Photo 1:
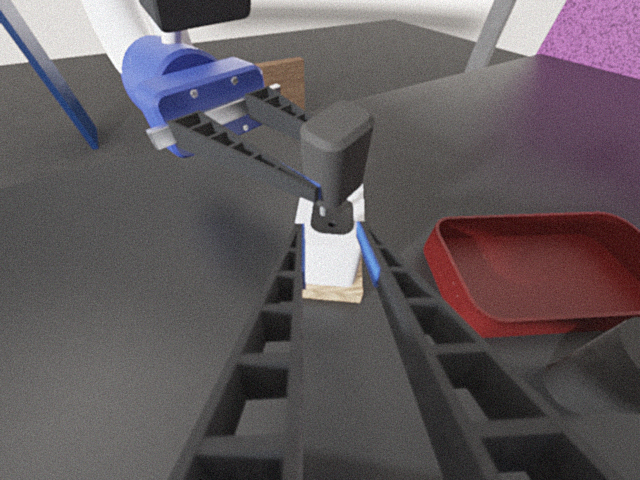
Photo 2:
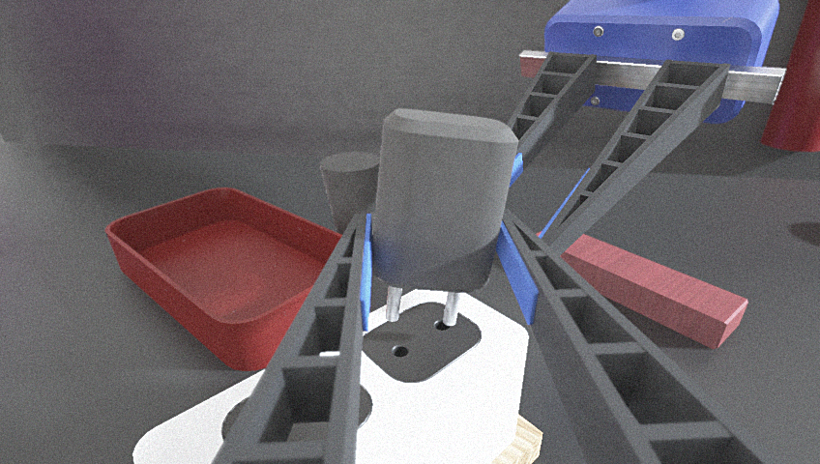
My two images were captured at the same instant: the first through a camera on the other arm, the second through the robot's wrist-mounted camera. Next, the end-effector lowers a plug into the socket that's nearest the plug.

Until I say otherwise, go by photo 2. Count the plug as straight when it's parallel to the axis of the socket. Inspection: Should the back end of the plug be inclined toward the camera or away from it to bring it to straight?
The back end should be inclined 5.5° toward the camera.
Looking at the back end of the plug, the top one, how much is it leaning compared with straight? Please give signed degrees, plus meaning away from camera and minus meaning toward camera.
+5.5°
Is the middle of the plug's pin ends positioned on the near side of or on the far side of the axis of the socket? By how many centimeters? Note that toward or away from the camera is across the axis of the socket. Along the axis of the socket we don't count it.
near side, 0.09 cm
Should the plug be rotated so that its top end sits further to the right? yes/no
no
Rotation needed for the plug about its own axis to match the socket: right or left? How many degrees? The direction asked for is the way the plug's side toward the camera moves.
right, 38.2 degrees
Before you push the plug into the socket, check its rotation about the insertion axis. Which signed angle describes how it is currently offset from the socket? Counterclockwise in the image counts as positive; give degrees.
-38.2°
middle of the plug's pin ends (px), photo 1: [332, 205]
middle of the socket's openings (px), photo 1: [332, 214]
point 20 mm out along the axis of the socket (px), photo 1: [334, 192]
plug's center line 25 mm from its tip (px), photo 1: [334, 180]
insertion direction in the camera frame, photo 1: [-0.02, 0.65, 0.76]
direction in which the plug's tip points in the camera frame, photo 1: [0.02, 0.51, 0.86]
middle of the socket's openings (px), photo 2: [421, 337]
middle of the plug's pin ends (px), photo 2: [420, 321]
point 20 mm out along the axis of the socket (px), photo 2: [421, 288]
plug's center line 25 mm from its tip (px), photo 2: [430, 252]
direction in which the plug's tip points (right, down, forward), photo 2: [-0.11, 0.92, 0.39]
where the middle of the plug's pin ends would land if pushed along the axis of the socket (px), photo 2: [420, 339]
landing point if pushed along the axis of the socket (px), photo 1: [332, 213]
